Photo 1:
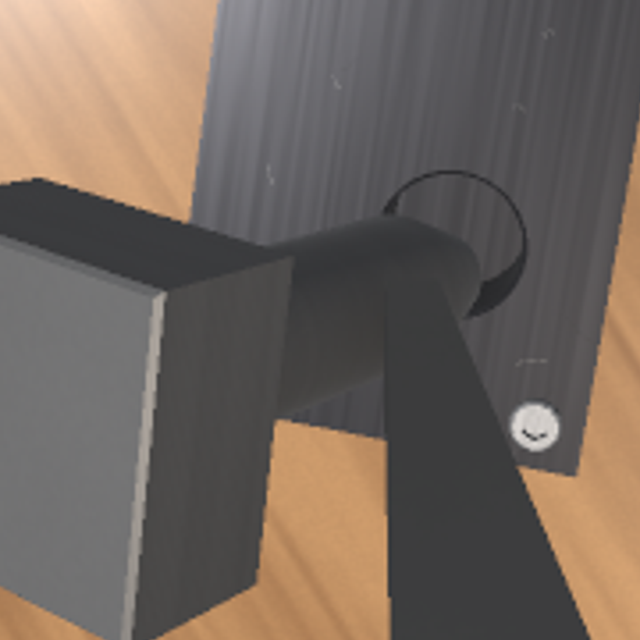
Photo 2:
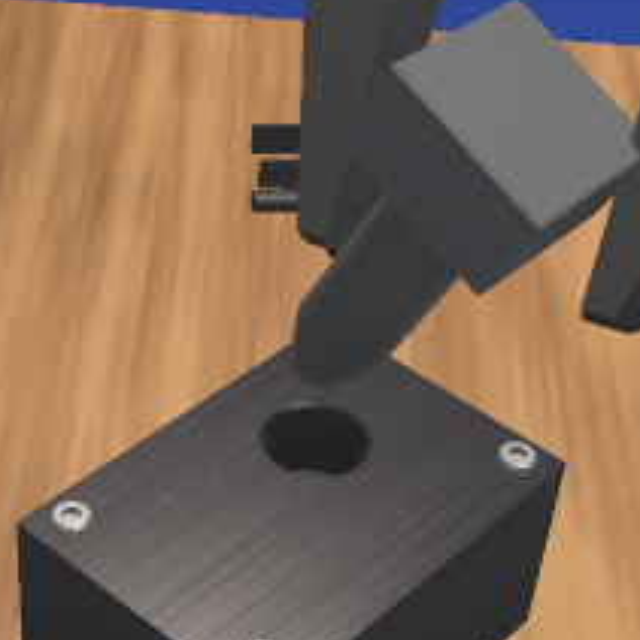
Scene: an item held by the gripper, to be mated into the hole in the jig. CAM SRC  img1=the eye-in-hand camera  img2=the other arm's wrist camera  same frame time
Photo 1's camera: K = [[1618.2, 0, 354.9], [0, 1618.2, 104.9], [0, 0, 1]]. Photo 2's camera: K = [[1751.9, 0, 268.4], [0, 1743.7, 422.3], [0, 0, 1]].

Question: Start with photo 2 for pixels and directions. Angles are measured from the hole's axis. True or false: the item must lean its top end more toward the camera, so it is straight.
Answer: False

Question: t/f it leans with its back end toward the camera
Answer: true

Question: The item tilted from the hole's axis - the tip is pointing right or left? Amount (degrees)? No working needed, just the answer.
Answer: 21° left
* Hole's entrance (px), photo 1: [451, 245]
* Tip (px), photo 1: [444, 273]
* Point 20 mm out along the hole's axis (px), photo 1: [431, 290]
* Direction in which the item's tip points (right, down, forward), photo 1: [0.56, -0.09, 0.82]
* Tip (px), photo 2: [317, 361]
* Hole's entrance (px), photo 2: [315, 439]
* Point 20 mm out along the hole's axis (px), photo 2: [326, 337]
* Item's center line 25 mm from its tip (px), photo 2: [395, 268]
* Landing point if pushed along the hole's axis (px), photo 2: [309, 439]
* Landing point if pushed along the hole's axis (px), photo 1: [457, 240]

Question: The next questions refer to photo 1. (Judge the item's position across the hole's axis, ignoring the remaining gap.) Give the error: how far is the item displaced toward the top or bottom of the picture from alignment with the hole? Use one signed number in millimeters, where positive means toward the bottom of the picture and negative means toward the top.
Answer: -0.6 mm

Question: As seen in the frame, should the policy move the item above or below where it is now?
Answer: Below
